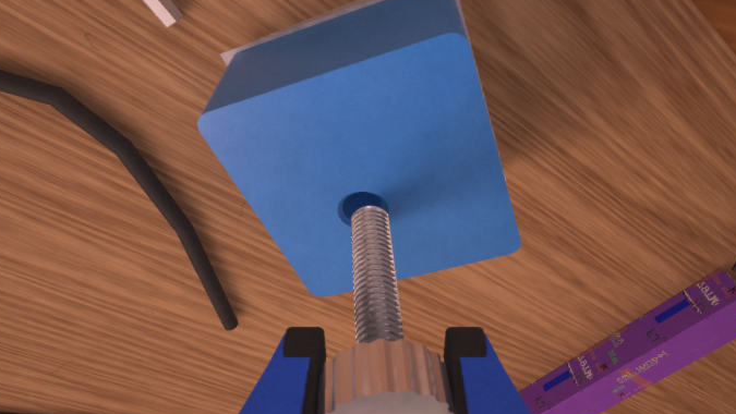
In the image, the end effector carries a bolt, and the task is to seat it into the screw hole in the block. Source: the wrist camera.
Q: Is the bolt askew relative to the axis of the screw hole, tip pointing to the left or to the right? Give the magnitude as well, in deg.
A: left, 5 degrees
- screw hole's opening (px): (363, 210)
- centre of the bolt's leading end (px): (369, 219)
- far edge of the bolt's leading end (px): (369, 232)
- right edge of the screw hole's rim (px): (384, 211)
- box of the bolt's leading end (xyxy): [351, 204, 388, 232]
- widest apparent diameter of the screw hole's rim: 42 px
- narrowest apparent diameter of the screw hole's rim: 32 px
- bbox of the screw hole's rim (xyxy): [341, 194, 384, 226]
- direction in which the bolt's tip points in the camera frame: [-0.08, -0.62, 0.78]
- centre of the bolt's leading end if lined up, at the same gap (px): (362, 216)
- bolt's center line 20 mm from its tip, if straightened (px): (367, 279)
